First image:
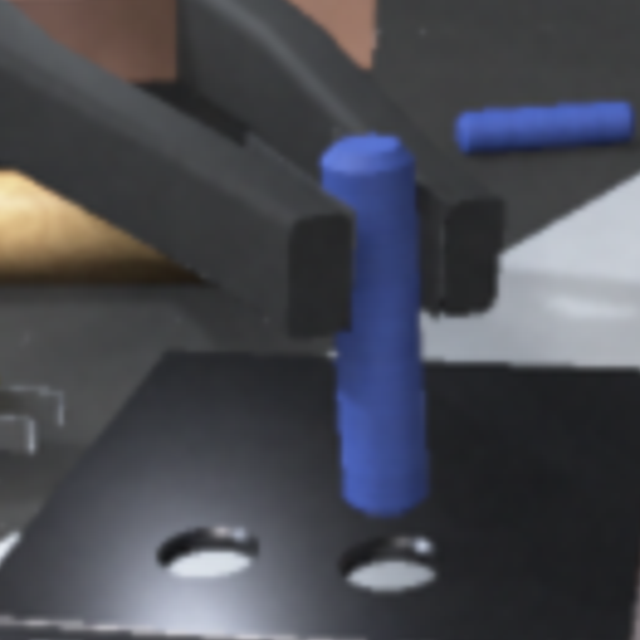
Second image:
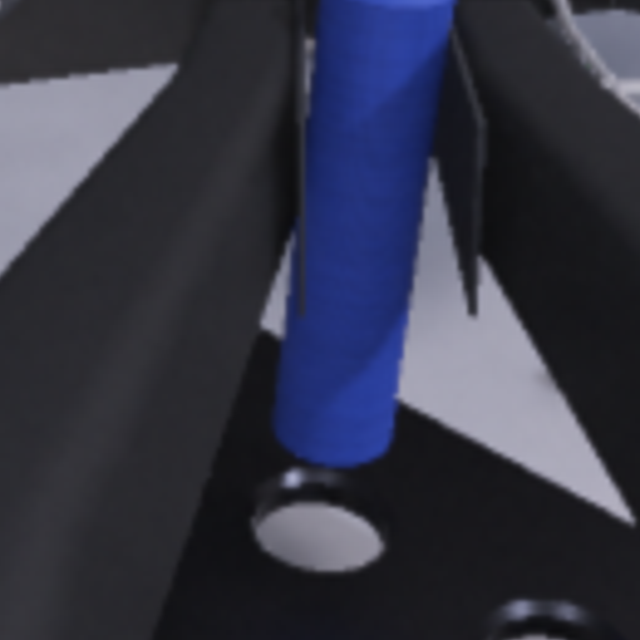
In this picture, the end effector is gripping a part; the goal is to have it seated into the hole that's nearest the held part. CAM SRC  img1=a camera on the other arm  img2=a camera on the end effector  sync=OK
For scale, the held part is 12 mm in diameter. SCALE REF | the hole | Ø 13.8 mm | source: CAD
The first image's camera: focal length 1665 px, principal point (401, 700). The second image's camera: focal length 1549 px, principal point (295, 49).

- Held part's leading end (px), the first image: (387, 503)
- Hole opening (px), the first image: (390, 562)
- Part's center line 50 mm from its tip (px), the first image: (367, 154)
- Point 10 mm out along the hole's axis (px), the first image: (387, 501)
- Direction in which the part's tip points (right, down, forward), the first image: [0.05, 0.83, 0.56]
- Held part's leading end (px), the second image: (330, 442)
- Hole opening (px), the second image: (321, 517)
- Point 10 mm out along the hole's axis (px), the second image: (330, 437)
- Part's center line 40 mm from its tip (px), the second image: (376, 80)
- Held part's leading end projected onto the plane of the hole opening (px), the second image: (321, 519)
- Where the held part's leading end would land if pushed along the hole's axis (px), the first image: (389, 561)
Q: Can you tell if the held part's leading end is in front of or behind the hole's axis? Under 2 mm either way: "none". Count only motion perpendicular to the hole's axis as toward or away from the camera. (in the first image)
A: none
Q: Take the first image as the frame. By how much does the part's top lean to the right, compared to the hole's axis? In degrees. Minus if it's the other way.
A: 0
